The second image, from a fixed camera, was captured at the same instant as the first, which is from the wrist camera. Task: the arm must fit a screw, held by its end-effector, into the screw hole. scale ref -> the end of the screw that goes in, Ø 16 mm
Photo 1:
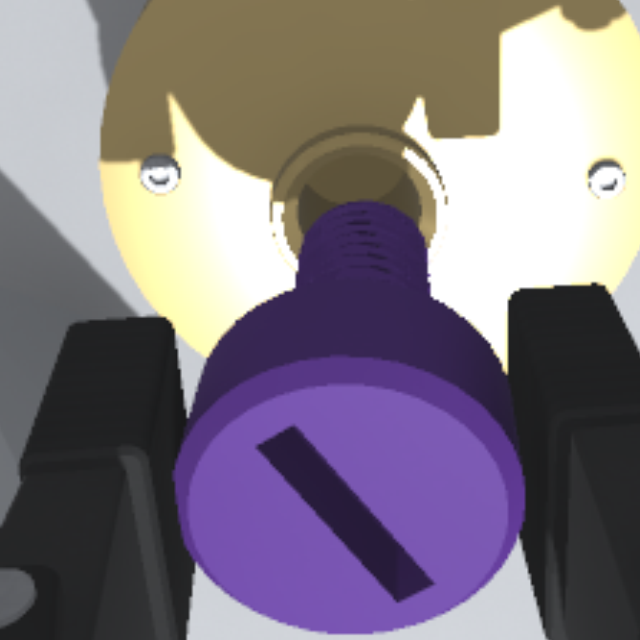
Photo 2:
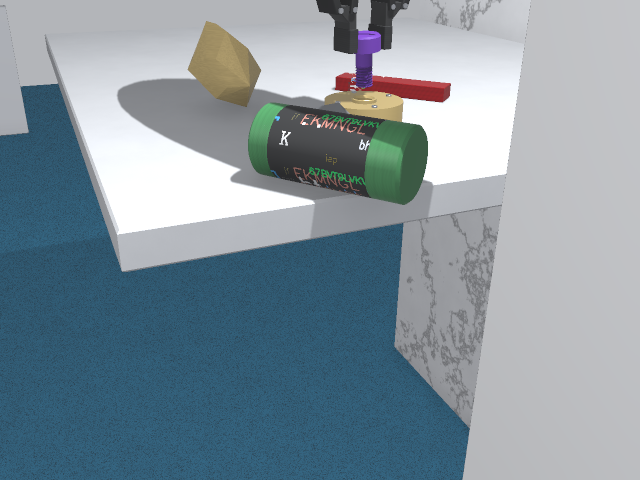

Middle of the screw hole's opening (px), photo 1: (360, 218)
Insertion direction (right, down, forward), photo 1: [-0.09, -0.43, 0.90]
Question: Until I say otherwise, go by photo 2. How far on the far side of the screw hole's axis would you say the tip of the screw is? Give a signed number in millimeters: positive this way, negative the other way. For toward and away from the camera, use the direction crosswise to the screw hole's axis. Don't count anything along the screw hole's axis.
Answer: 0.2
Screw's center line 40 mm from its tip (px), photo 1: (351, 468)
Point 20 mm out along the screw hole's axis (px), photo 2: (364, 76)
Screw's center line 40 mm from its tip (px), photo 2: (363, 41)
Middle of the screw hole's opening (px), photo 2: (363, 97)
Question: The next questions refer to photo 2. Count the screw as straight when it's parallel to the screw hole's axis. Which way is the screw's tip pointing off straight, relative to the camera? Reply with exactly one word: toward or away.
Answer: away
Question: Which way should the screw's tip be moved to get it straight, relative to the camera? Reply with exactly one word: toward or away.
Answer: toward
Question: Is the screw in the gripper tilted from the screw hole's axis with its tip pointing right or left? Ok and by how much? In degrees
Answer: Right, 3°
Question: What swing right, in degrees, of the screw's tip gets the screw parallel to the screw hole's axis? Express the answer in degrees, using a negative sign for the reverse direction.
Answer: -3
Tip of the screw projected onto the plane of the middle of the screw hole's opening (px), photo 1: (360, 217)
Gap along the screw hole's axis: 11.4 mm
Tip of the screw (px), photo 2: (364, 85)
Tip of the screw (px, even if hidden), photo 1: (364, 256)
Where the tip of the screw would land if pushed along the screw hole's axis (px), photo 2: (363, 97)
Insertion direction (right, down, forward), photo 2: [-0.01, 0.90, 0.43]
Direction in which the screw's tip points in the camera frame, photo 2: [0.04, 0.87, 0.49]
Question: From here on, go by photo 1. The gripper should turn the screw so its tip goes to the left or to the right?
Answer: So the tip goes to the left.
